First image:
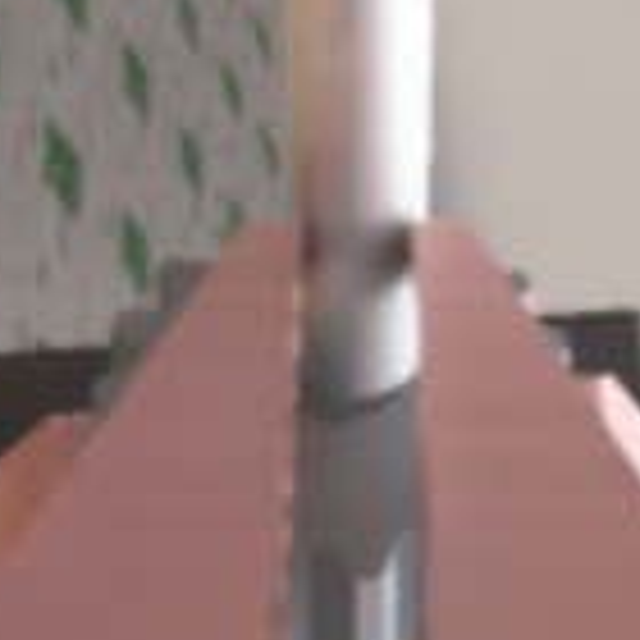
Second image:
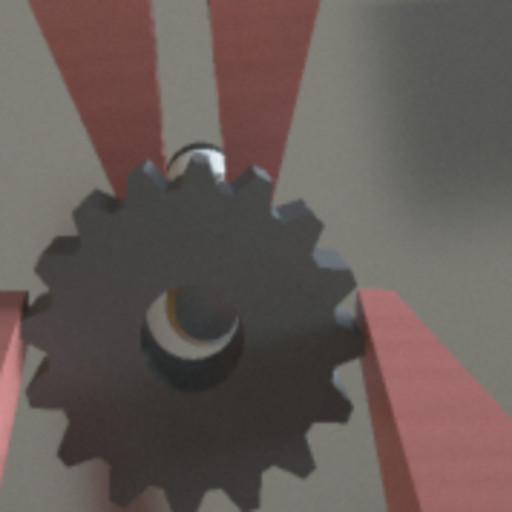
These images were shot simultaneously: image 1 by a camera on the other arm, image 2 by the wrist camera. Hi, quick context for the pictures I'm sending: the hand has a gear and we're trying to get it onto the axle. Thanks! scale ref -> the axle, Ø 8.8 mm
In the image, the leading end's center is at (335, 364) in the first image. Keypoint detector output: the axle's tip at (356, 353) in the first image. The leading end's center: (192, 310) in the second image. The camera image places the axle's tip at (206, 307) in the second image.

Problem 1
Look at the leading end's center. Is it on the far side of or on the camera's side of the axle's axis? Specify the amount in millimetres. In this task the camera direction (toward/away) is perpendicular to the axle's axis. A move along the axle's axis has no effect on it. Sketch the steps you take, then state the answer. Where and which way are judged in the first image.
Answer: The first image: leading end at (335, 364), axle at (356, 353)
The second image: leading end at (192, 310), axle at (206, 307)
Let g be the gap along the axis, d the offset away from the first image's camera, and s the offset to the right in the first image
s ≈ -1.4 mm
In the first image it looks 0.7 mm out along the axis: 0.68 g - 0.74 d - 0.01 s = 0.7
In the second image it looks 0.2 mm out along the axis: 0.28 g + 0.96 d - 0.04 s = 0.2
Solving: g = 0.9 mm, d = -0.1 mm
Final answer: 0.1 mm to the camera's side
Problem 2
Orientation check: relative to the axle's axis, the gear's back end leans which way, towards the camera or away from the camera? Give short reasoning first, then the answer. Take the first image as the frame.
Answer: Leading end at (335, 364)
10 mm back along its center line: (336, 472)
If it were straight, that would be at (336, 467)
The difference has a component of 5.7 px towards the camera
At about 12.34 px/mm, that's 5.7 / 12.34 = 0.5 mm
Its back end leans asin(0.5 / 10) = 3° that way, so its leading end points away from the camera
Final answer: Towards
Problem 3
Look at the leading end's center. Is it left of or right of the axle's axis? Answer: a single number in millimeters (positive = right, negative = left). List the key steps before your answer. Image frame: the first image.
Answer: Leading end at (335, 364), axle at (356, 353)
Gap along the axis ≈ 0.9 mm
Pushed straight on, it lands at (335, 354)
Its miss has a component of 21.1 px left
Scale that way ≈ 14.67 px/mm
Offset = 21.1 / 14.67 = 1.4 mm
Final answer: -1.4
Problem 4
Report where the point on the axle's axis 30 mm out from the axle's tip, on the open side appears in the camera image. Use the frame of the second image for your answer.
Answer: (211, 431)
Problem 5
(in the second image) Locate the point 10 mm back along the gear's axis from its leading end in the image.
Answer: (192, 337)
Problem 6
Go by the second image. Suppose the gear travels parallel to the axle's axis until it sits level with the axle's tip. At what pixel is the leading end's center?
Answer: (192, 308)
